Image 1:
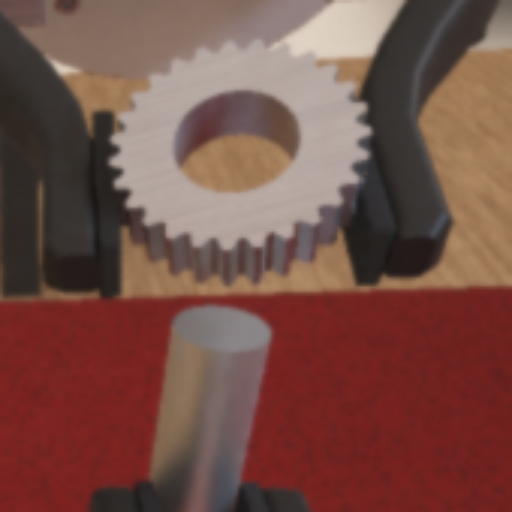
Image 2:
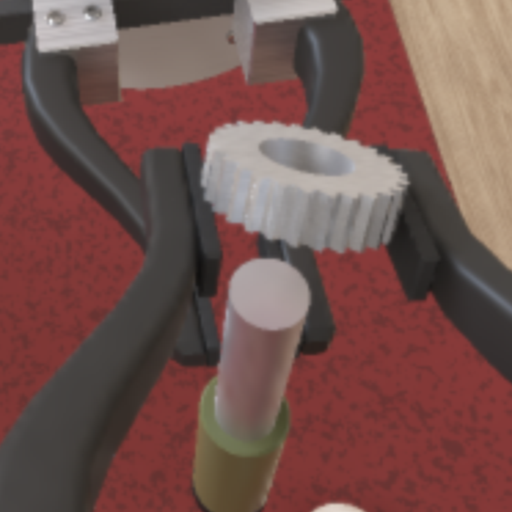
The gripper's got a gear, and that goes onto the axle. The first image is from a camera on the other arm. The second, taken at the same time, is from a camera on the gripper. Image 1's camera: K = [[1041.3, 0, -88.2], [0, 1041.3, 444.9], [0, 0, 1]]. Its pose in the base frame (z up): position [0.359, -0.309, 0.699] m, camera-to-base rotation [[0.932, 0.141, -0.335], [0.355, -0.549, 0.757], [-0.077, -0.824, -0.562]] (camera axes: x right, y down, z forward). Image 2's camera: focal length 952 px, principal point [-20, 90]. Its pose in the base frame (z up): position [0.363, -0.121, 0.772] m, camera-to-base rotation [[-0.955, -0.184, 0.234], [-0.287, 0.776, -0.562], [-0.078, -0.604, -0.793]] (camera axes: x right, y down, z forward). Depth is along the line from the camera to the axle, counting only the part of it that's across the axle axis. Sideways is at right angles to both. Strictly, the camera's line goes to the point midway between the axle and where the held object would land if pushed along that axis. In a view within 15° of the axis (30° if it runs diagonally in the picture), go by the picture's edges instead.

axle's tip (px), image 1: [221, 328]
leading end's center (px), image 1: [235, 182]
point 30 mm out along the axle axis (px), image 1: [267, 78]
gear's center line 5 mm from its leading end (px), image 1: [235, 155]
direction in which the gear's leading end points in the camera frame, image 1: [0.27, 0.35, 0.89]
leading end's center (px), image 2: [294, 206]
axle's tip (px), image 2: [269, 293]
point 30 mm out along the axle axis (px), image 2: [290, 190]
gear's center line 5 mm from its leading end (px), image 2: [302, 173]
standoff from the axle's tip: 20 mm
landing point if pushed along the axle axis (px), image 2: [280, 271]
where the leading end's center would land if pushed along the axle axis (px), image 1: [207, 340]
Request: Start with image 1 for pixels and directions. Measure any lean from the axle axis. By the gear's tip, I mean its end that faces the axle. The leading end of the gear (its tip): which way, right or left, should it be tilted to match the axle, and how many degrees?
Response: Left, 5.2°
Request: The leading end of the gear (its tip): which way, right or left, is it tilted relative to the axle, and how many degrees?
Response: Right, 5.2°
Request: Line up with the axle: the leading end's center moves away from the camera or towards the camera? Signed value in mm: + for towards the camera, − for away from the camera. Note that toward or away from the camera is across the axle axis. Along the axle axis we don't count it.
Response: -4
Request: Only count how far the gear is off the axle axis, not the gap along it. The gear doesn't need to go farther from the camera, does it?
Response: Yes, it does.
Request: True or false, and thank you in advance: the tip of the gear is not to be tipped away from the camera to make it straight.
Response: True
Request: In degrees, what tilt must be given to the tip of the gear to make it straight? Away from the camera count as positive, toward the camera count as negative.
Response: -36.4°
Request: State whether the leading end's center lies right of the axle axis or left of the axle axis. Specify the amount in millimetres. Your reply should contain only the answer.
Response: left, 1 mm
